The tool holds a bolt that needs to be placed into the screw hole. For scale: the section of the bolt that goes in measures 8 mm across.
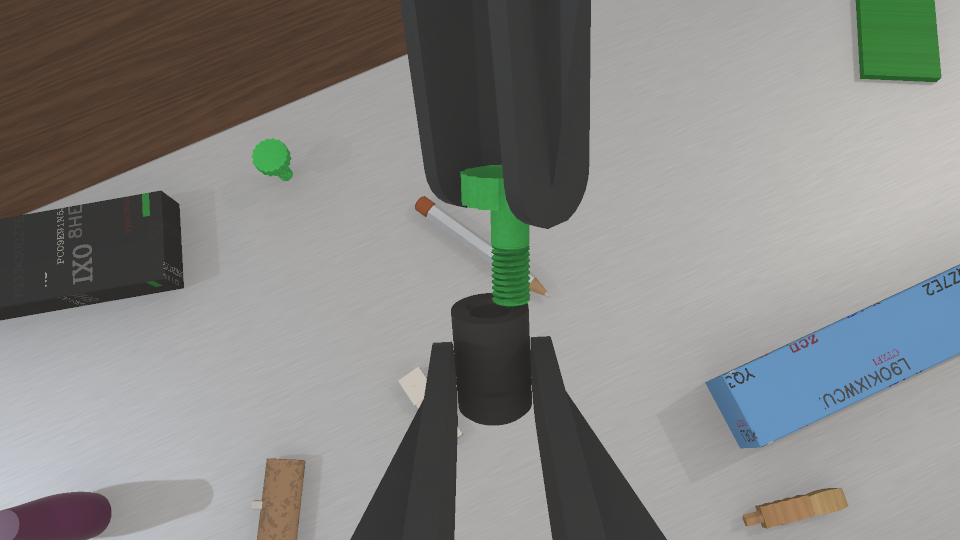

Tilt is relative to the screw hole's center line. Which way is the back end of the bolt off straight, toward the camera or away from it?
Away from the camera, by 4°.
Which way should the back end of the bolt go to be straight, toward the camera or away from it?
Toward the camera, by 4°.
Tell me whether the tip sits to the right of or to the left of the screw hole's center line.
Right
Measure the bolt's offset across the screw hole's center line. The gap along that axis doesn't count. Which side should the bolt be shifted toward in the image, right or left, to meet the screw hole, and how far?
Left, 4.5 mm
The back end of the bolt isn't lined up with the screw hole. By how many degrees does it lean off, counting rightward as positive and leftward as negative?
+2°
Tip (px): (511, 300)
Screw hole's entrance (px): (489, 307)
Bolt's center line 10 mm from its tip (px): (510, 253)
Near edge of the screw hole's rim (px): (489, 316)
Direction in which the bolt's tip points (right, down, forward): [0.03, 0.96, 0.29]
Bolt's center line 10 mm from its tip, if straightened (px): (509, 254)
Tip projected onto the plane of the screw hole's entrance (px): (511, 306)
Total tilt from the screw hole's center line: 5°
